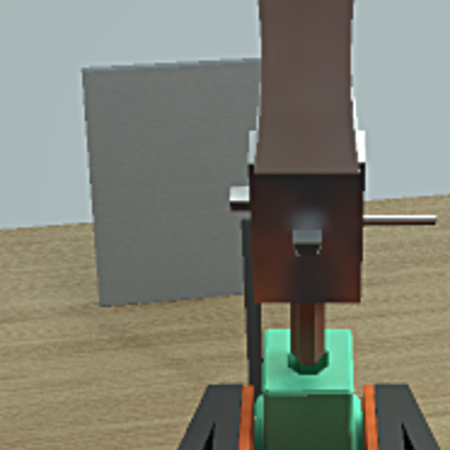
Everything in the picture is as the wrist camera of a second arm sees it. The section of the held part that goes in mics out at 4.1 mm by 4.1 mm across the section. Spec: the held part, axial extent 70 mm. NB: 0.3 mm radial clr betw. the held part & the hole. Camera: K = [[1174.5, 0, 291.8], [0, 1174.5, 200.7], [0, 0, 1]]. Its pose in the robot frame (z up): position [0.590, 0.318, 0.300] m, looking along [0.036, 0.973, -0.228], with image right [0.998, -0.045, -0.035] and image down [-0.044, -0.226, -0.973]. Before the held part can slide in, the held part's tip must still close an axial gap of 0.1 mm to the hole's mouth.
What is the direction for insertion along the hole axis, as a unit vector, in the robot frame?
[0.00, 0.44, -0.90]
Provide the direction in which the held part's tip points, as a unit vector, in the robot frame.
[0.00, 0.44, -0.90]
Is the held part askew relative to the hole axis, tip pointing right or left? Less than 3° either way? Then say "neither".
neither
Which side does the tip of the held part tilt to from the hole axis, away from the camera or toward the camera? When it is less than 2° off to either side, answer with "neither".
neither
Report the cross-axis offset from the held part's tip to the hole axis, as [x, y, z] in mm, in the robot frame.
[0.0, 0.0, 0.0]
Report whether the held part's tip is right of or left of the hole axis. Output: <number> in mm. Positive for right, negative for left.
0.0
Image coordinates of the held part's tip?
(307, 357)
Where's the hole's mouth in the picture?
(307, 358)
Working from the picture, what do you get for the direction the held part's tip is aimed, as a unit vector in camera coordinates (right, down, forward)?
[0.01, 0.78, 0.63]
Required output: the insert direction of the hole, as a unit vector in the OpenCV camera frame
[0.01, 0.78, 0.63]
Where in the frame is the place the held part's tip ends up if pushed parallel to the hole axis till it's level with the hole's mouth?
(307, 358)
